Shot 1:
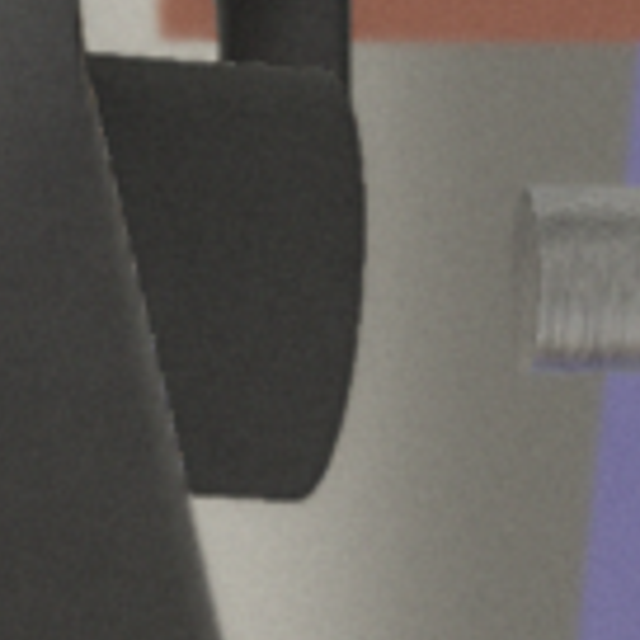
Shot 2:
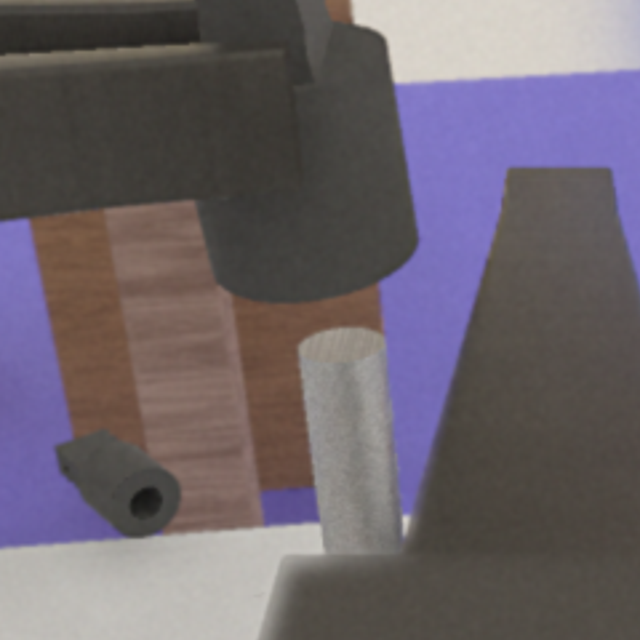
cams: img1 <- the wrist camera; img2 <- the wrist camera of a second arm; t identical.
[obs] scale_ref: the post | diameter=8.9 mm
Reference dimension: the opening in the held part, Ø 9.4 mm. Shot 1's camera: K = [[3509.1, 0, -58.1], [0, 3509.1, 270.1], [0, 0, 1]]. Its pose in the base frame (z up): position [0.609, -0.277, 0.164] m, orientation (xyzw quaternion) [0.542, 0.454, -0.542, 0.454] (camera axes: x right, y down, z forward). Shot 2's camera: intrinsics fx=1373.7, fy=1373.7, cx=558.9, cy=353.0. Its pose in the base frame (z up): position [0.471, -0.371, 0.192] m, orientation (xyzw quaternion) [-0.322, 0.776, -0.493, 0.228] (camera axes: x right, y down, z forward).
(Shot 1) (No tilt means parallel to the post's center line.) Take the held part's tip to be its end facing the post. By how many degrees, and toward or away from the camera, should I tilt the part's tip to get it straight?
7 degrees, toward the camera.
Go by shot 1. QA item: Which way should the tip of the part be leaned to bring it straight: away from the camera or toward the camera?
The tip should be leaned 7° toward the camera.
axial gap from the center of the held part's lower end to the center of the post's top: 10.1 mm
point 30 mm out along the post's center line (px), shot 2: (309, 50)
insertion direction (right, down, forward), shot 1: [1.00, 0.00, 0.00]
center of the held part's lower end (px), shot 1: (314, 287)
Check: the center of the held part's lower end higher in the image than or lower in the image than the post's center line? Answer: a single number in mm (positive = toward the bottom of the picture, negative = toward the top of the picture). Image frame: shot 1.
0.3
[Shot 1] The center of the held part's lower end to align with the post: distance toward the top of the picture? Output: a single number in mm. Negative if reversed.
0.3
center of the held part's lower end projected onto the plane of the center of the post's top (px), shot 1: (529, 287)
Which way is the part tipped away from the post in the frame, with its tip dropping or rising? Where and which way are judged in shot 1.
dropping
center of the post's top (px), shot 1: (524, 280)
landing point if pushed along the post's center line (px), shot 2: (327, 347)
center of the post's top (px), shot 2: (342, 344)
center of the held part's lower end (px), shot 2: (316, 254)
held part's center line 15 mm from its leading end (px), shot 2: (287, 110)
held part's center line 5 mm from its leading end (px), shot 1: (210, 279)
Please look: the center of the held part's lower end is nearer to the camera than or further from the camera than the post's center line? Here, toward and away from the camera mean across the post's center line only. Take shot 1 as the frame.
nearer
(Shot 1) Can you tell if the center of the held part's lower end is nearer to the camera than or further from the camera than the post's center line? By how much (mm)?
1.4 mm nearer
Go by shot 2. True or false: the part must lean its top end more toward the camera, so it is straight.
False
